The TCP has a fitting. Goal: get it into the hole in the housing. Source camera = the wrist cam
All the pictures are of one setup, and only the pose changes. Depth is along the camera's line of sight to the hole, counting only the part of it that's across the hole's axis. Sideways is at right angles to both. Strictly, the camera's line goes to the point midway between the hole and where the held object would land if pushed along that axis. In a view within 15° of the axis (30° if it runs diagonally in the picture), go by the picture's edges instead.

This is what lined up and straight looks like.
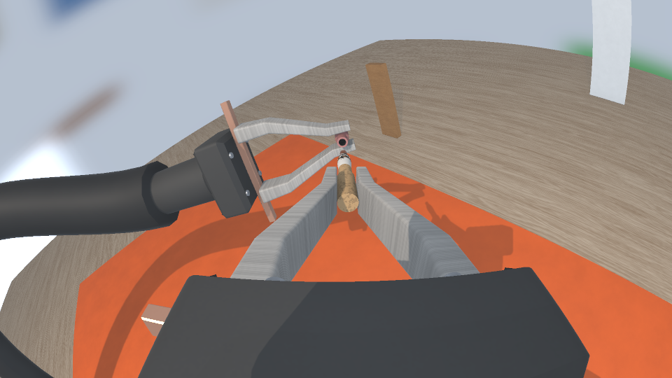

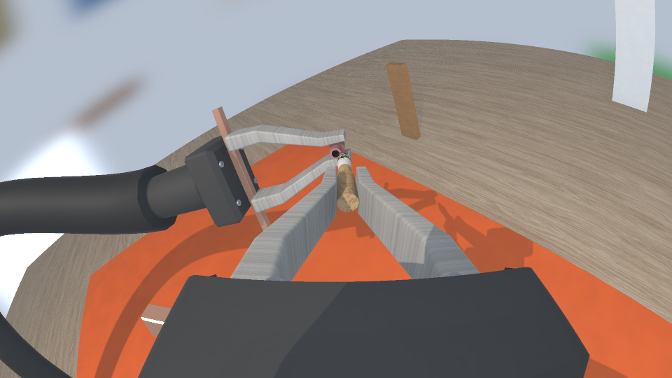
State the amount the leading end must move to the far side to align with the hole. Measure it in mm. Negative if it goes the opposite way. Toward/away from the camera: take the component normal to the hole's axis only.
4.6
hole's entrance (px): (335, 153)
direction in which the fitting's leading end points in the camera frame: [0.00, -0.44, 0.90]

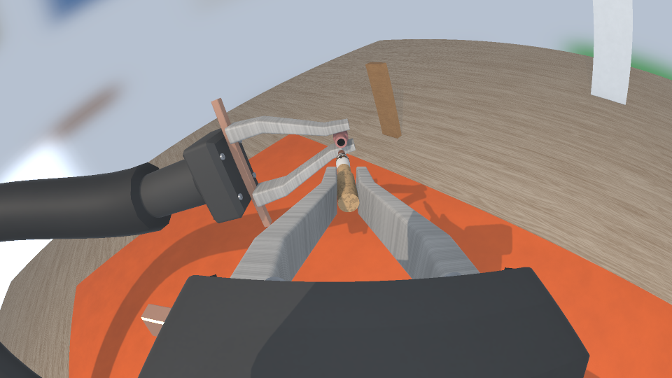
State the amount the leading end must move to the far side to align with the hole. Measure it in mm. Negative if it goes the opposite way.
-4.1
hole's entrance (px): (341, 142)
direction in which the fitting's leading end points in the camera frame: [-0.02, -0.44, 0.90]

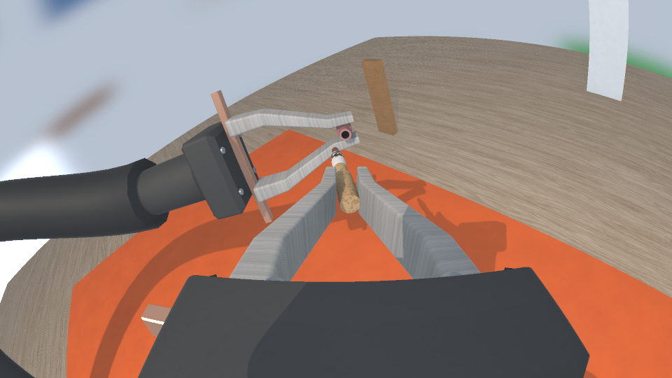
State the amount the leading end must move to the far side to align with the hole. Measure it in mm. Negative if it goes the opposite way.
-7.4
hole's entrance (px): (345, 134)
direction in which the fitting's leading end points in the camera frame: [-0.09, -0.47, 0.88]

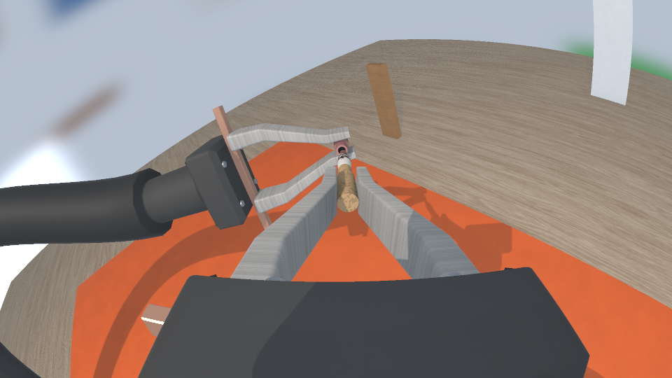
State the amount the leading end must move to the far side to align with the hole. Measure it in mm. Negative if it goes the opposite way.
1.7
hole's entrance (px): (341, 150)
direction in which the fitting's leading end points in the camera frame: [0.00, -0.44, 0.90]

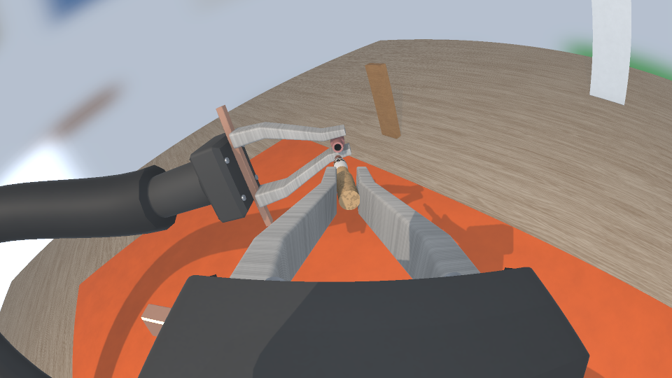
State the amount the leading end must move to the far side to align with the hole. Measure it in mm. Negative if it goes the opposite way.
0.0
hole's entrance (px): (337, 147)
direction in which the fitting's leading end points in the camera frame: [-0.06, -0.37, 0.93]

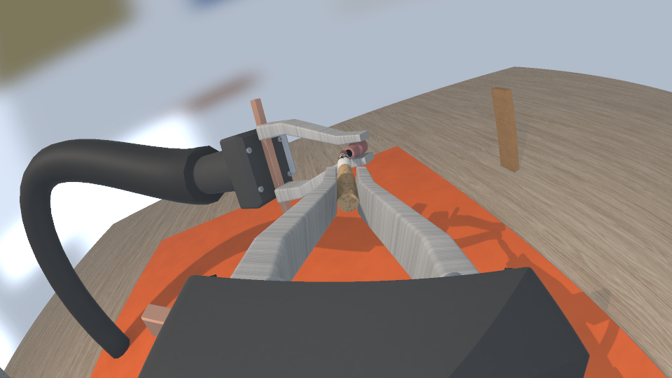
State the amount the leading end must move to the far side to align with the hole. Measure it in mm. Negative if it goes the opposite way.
-1.7
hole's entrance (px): (348, 153)
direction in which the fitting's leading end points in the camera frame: [0.00, -0.44, 0.90]

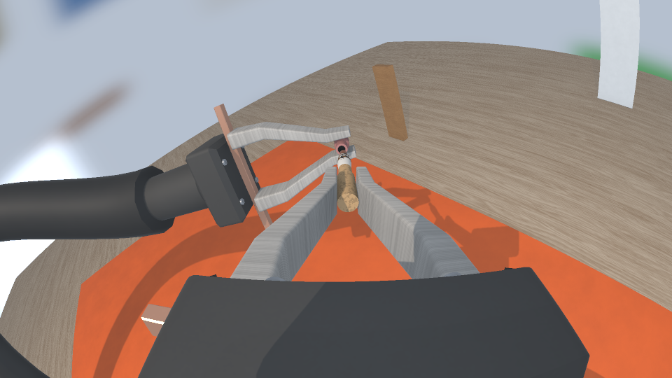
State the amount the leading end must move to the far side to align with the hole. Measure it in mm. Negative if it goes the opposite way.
0.7
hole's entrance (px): (341, 149)
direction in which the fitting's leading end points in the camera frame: [0.00, -0.44, 0.90]
